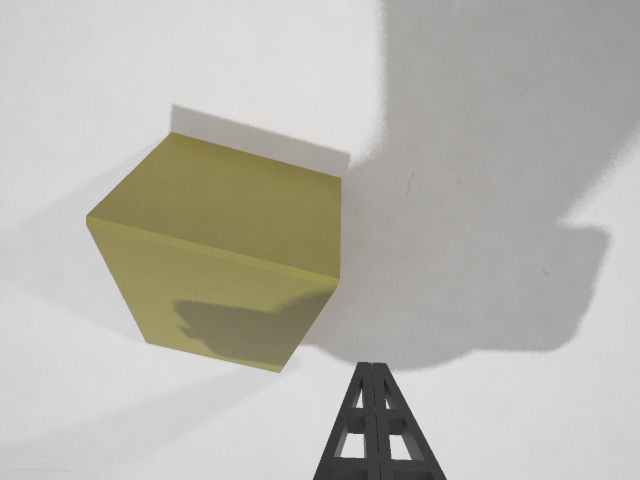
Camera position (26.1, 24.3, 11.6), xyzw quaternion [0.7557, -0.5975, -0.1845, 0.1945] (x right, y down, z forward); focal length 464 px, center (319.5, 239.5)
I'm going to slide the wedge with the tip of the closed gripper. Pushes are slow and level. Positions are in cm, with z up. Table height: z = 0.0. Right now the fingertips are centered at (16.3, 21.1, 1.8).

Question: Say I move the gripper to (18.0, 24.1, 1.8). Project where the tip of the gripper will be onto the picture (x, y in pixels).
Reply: (278, 305)

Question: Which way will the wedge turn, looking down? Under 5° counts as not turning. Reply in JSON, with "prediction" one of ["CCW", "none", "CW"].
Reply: {"prediction": "none"}

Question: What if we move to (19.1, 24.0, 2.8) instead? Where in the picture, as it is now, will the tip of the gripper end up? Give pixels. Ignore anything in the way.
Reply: (286, 296)

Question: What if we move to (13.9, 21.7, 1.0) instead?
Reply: (330, 396)
